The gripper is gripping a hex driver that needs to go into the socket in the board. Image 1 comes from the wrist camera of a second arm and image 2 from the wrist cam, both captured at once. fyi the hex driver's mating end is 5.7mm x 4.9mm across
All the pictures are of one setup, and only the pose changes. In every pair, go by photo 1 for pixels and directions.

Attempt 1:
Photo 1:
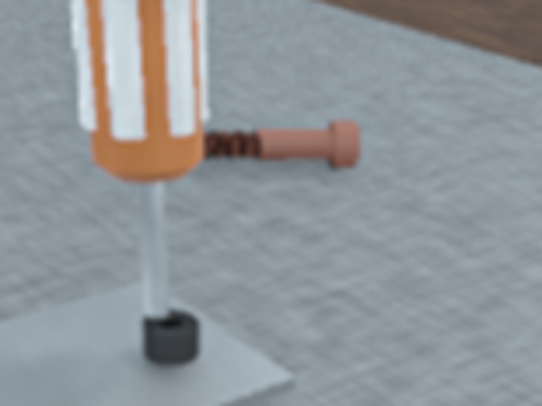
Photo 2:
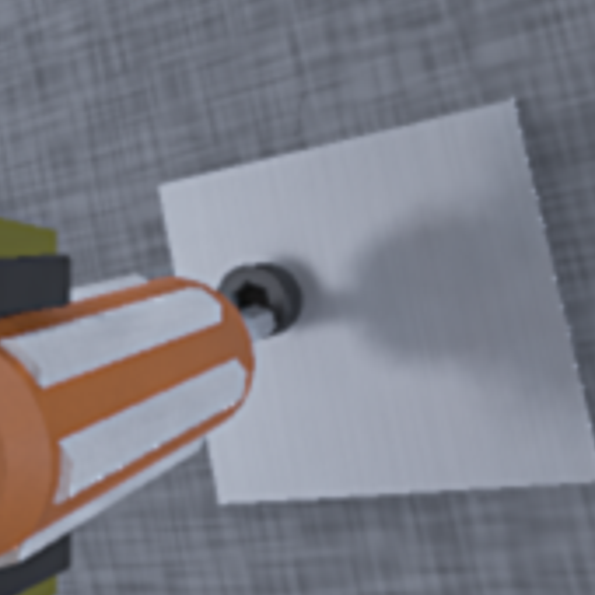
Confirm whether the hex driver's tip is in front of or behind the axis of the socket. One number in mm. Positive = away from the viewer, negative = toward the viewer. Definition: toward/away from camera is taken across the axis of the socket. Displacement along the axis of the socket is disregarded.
2.3
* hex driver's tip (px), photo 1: [157, 314]
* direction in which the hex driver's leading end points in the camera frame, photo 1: [-0.01, 0.83, 0.55]

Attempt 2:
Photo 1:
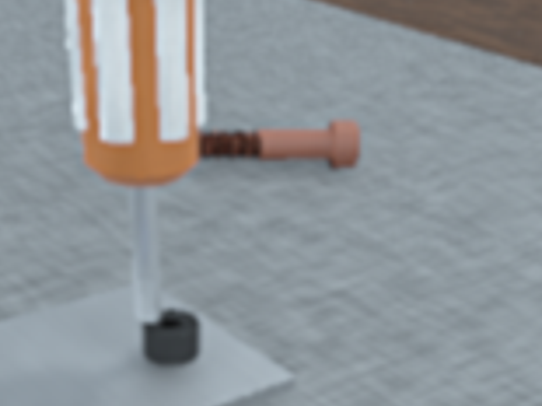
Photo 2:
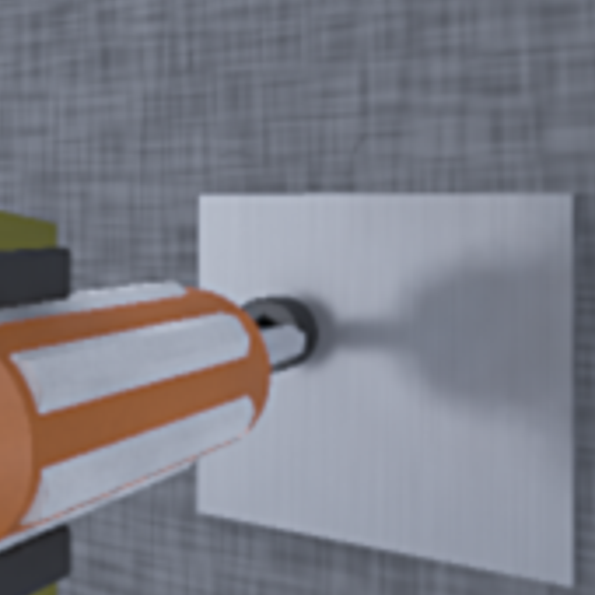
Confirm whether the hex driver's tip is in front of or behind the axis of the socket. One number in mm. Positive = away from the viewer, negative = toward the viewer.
-2.9
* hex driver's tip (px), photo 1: [148, 317]
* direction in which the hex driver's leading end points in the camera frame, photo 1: [-0.03, 0.81, 0.58]

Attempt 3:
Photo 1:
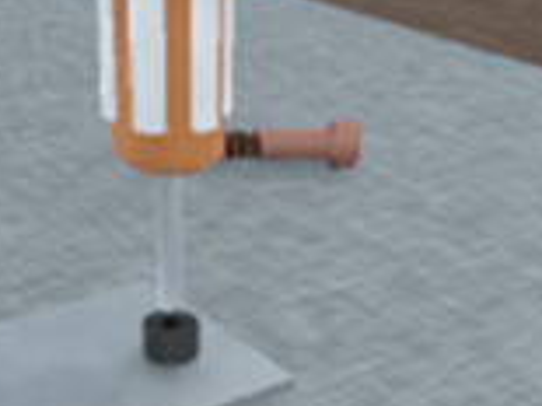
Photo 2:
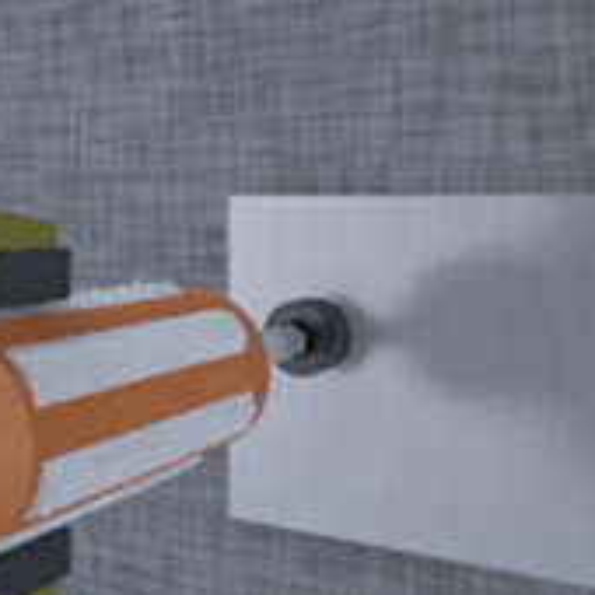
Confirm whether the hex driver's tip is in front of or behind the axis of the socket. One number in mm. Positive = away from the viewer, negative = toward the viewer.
0.0
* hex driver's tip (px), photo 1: [170, 307]
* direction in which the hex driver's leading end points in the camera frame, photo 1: [-0.04, 0.81, 0.58]

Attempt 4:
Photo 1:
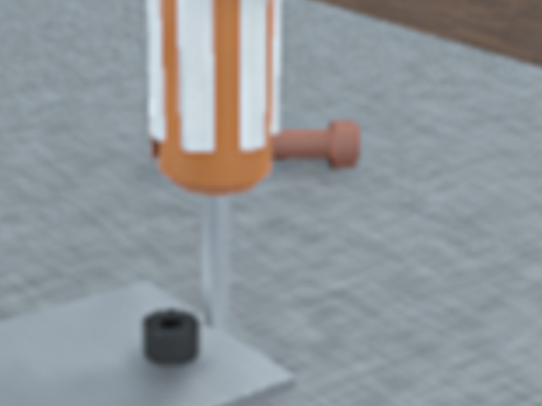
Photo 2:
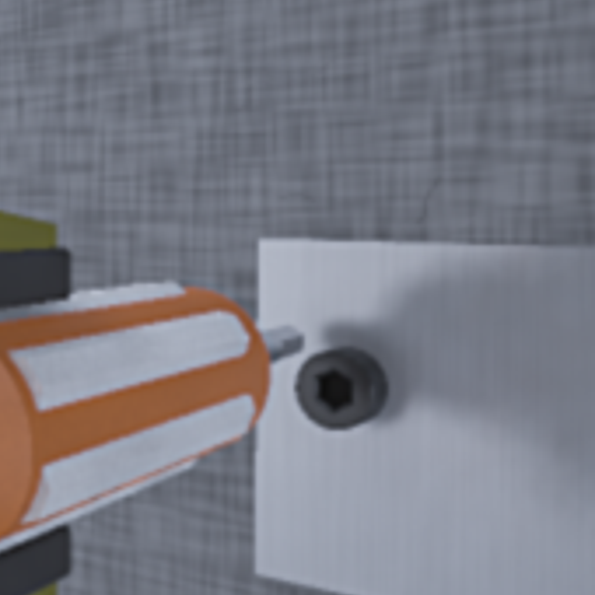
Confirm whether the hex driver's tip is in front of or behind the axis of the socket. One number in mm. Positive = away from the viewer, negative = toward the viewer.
-2.1
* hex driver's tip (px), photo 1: [216, 325]
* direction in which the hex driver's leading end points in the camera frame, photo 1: [-0.02, 0.83, 0.56]
